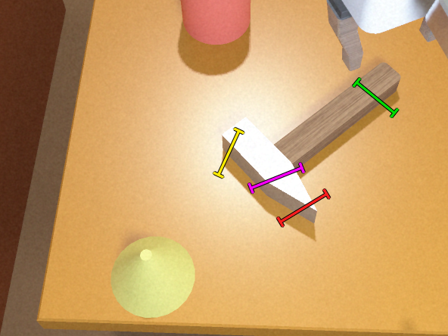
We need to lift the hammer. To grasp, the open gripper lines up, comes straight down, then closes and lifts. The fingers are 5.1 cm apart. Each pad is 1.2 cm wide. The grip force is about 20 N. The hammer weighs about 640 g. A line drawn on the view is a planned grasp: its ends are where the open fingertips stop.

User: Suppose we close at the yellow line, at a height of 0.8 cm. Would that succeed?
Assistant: No.
